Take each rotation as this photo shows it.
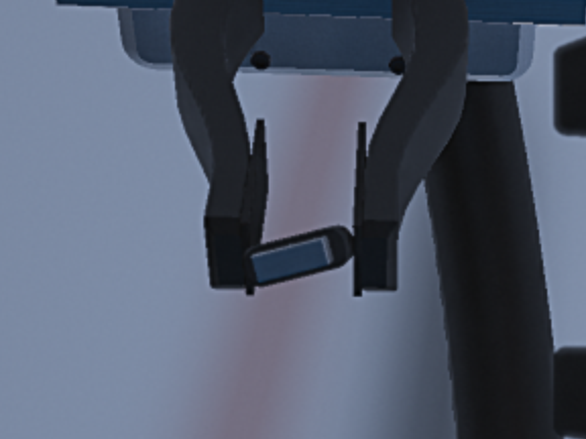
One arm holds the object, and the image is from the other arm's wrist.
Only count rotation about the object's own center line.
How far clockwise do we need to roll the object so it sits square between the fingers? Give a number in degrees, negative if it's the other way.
15
